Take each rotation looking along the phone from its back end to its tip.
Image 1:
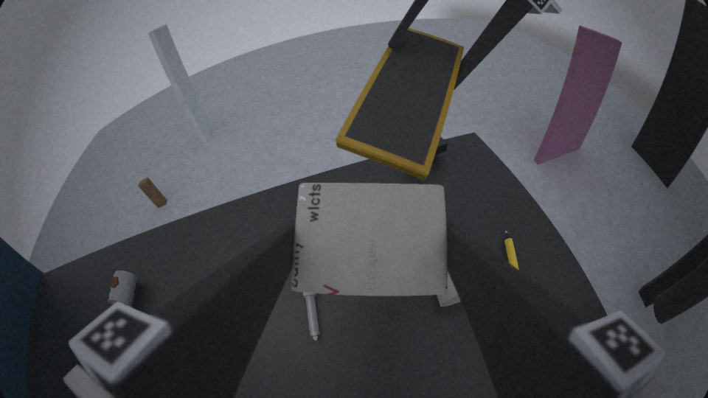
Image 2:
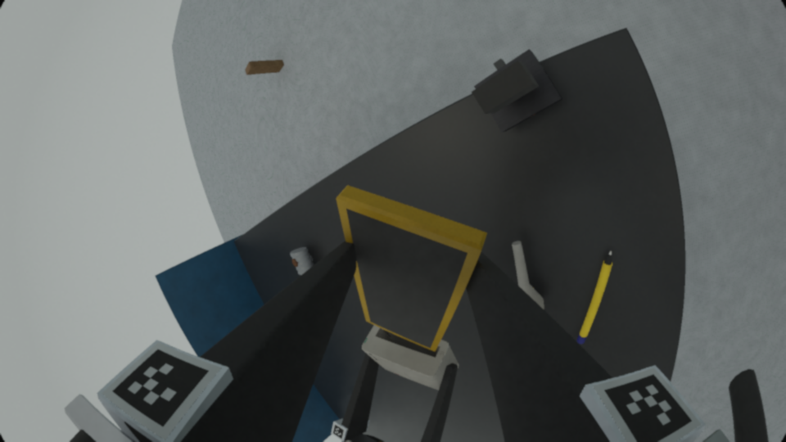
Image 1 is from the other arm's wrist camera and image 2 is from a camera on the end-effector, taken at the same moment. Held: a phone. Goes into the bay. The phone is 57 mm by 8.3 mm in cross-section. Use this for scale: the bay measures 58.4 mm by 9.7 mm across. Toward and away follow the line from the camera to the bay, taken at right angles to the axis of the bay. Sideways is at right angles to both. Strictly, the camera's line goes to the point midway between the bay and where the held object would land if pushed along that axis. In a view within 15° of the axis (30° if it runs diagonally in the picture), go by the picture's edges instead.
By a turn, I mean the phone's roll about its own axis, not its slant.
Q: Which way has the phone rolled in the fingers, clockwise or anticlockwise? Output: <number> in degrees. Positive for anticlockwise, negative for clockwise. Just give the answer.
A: -22
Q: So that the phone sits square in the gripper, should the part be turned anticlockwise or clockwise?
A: anticlockwise
